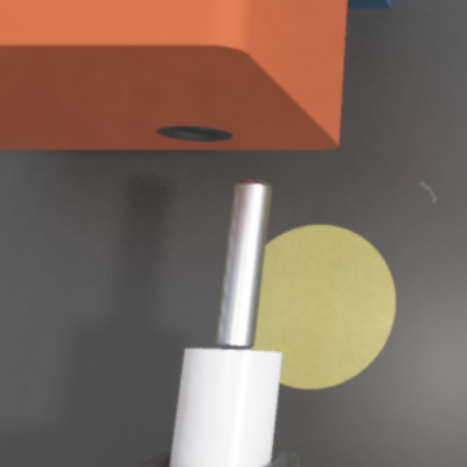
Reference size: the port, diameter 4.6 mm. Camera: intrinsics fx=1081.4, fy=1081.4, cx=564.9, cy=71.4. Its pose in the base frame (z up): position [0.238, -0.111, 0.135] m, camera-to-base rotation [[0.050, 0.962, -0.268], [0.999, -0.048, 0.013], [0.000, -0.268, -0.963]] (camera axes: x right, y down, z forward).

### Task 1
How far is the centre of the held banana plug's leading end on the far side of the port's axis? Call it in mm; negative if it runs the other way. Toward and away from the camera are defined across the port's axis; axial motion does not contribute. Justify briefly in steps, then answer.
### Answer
Tip at [254, 181], port at [195, 133]
Gap along the axis ≈ 3.7 mm
Pushed straight in, it lands at [256, 149]
Its miss has a component of 11.6 px away from the camera
Scale that way ≈ 1.84 px/mm
Offset = 11.6 / 1.84 = 6.3 mm
Answer: 6.3
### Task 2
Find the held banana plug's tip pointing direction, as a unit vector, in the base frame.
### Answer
[-1.00, 0.09, 0.00]
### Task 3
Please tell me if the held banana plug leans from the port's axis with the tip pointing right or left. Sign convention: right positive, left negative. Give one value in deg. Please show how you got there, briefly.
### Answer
Tip at [254, 181]
20 mm back along its center line: [231, 370]
If it were straight, that would be at [239, 370]
The difference has a component of 7.4 px left
At about 9.94 px/mm, that's 7.4 / 9.94 = 0.7 mm
Its tail end leans asin(0.7 / 20) = 2° that way, so its tip points right
Answer: 2
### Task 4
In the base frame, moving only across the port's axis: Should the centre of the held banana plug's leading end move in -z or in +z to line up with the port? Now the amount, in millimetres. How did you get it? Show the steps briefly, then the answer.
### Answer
Move right ≈ -6.4 mm, along [0.05, 0.95, -0.30]
Move away from the camera ≈ -6.3 mm, along [-0.02, -0.30, -0.95]
z: -6.4 × -0.3 + -6.3 × -0.95 = 7.9 mm
Answer: +z, 7.9 mm
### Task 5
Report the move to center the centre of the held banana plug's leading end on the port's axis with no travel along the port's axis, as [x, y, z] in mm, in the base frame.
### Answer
[-0.2, -4.2, 7.9]
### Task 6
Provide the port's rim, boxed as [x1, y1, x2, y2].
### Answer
[171, 129, 218, 138]
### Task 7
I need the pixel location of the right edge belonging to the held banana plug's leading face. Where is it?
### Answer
[267, 182]
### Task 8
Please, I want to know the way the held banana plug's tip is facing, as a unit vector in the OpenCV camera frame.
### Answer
[0.04, -0.96, 0.27]
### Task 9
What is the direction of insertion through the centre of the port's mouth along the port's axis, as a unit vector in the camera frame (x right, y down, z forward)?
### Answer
[0.00, -0.96, 0.27]
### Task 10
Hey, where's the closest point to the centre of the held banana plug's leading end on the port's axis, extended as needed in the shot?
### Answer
[191, 168]
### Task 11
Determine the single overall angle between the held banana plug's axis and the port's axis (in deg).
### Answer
2°
